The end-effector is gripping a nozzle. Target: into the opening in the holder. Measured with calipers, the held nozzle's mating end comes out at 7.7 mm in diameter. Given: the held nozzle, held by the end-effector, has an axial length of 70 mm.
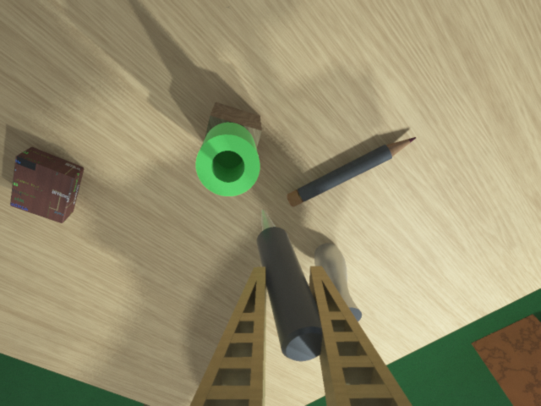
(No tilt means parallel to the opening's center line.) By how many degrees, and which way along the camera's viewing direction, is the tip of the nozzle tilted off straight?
4.3° toward the camera
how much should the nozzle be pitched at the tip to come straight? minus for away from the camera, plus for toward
-4.3°
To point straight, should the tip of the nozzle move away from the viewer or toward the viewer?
away
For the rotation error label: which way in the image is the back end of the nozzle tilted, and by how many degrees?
Right, 3.9°
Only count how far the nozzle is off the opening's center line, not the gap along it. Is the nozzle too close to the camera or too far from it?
Too far
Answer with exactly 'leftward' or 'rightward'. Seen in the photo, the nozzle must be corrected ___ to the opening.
leftward
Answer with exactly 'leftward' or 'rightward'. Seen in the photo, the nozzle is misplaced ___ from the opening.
rightward
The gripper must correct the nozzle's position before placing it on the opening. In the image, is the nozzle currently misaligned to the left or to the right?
To the right
